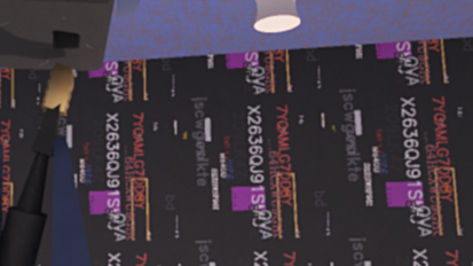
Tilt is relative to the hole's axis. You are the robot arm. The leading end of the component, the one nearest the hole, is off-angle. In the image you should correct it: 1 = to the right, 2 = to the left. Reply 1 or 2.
2
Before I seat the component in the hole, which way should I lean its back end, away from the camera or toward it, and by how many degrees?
Toward the camera, by 10 degrees.
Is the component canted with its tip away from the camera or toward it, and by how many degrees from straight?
Tip toward the camera, 10°
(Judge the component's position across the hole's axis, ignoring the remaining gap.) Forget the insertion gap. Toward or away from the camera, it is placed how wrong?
Too far away from the camera
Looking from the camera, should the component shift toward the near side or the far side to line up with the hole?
Near side
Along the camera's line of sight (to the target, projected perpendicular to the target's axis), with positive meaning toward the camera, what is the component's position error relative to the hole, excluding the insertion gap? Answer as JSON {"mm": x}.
{"mm": -6.4}
